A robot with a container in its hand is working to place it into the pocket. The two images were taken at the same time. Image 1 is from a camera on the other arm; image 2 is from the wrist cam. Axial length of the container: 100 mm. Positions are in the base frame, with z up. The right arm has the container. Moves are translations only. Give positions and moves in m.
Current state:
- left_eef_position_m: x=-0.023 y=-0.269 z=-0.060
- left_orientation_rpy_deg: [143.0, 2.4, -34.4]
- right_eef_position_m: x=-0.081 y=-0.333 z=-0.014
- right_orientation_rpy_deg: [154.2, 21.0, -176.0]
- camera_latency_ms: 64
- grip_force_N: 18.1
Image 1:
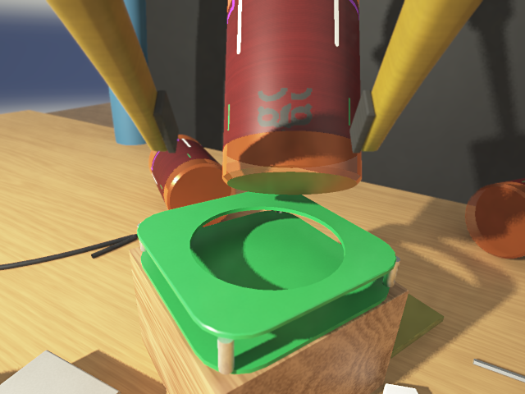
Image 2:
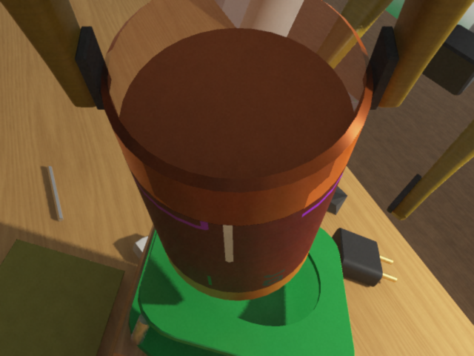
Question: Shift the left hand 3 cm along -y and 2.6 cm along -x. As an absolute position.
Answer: x=-0.049 y=-0.299 z=-0.060
